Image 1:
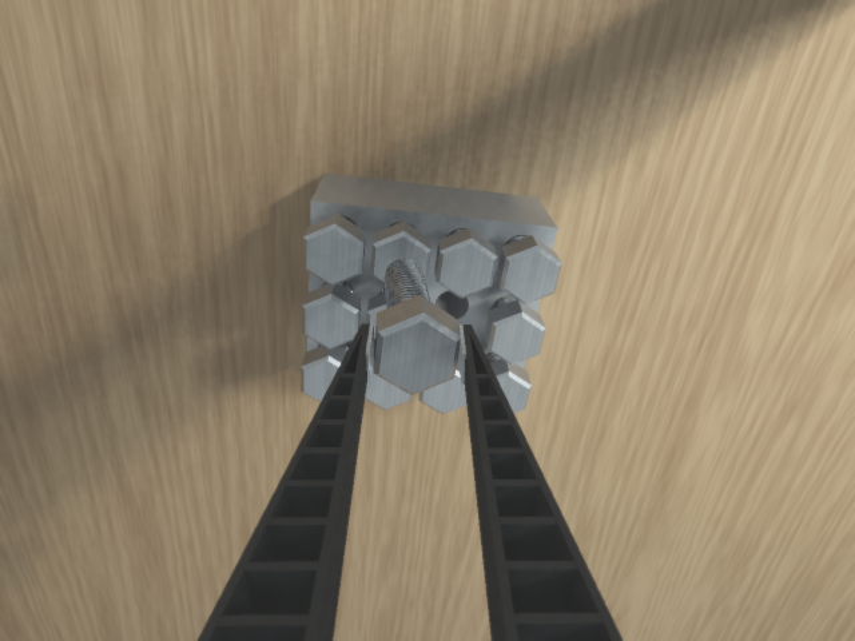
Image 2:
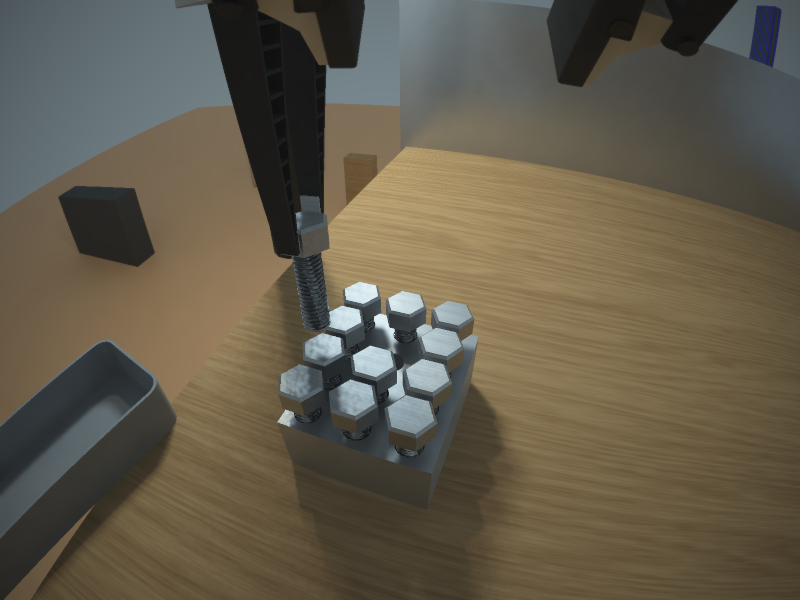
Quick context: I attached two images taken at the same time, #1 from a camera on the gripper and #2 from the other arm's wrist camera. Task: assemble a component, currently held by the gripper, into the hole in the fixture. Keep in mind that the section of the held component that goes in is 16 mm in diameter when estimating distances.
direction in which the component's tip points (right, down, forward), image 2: [0.03, 0.83, 0.56]
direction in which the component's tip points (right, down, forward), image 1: [-0.11, -0.44, 0.89]
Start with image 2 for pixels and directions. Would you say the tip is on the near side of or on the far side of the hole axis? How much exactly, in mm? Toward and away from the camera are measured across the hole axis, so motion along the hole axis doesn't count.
7.9 mm to the near side
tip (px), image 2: (317, 324)
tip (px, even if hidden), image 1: (403, 275)
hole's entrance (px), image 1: (451, 305)
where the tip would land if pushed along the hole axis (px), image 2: (326, 377)
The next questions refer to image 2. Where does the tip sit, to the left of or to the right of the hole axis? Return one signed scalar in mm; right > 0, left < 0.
-43.2
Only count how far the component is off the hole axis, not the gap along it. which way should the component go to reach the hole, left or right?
right
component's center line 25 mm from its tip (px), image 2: (311, 287)
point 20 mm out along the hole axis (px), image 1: (454, 325)
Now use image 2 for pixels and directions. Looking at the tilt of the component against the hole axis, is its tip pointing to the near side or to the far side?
near side
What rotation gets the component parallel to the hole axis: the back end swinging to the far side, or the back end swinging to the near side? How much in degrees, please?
5 degrees to the near side
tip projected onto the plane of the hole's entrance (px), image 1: (404, 235)
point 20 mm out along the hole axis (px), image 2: (390, 340)
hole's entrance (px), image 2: (391, 362)
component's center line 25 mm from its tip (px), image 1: (408, 302)
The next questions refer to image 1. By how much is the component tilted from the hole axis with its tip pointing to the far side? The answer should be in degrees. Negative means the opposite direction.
2
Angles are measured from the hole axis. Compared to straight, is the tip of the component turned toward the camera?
No
